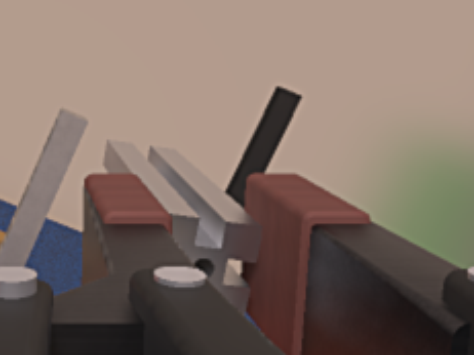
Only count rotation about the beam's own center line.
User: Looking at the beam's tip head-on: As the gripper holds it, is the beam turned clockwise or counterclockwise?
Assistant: counterclockwise
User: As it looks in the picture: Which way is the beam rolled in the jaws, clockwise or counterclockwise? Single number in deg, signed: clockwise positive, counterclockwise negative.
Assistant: 8
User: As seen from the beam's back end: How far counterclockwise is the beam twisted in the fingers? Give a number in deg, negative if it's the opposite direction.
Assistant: -8
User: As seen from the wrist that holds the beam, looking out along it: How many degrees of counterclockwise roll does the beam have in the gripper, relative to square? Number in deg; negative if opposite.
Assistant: -8
